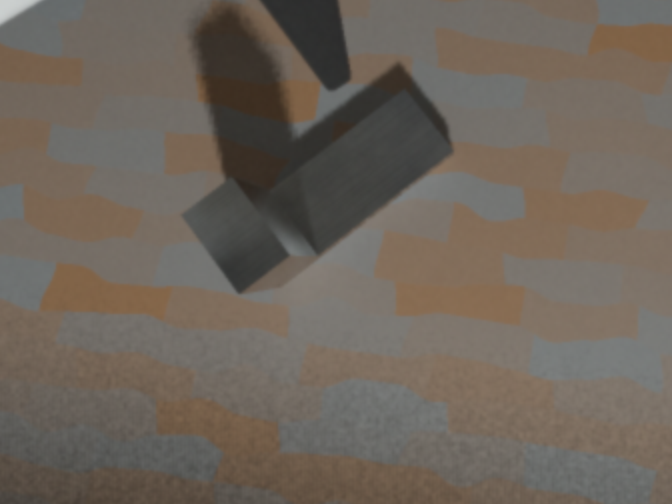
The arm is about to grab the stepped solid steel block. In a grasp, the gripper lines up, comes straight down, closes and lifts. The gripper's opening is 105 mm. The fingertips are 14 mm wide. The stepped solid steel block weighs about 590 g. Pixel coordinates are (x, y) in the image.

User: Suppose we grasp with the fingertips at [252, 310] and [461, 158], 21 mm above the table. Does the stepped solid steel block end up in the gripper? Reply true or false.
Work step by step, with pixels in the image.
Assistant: Way in: clear.
The fingers overlap it by 40 mm from their tips.
They meet a corner or a slope.
That's too steep for friction to hold.
Answer: false
